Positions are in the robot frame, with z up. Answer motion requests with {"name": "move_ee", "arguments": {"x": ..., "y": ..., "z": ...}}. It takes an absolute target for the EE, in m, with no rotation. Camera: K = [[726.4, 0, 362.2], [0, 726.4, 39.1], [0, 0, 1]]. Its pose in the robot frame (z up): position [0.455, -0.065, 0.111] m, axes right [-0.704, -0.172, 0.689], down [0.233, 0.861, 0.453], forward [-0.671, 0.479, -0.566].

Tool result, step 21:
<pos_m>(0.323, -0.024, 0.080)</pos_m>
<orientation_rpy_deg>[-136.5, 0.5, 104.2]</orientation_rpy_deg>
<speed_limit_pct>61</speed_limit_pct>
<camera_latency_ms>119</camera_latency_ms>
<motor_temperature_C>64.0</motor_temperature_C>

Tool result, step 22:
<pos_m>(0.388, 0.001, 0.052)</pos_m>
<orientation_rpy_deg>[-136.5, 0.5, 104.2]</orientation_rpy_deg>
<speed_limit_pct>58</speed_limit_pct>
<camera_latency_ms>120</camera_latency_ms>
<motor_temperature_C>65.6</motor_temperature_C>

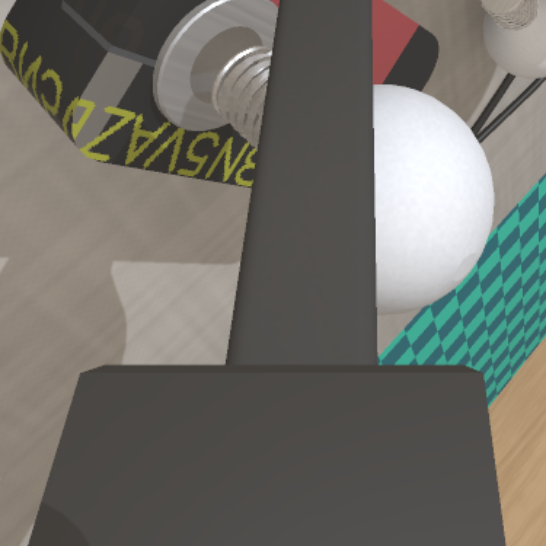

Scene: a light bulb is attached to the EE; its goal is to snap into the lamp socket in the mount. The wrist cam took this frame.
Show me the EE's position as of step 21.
(0.323, -0.024, 0.080)
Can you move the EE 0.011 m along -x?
{"name": "move_ee", "arguments": {"x": 0.377, "y": 0.001, "z": 0.052}}
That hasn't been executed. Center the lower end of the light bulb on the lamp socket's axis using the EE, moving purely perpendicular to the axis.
{"name": "move_ee", "arguments": {"x": 0.388, "y": 0.001, "z": 0.052}}
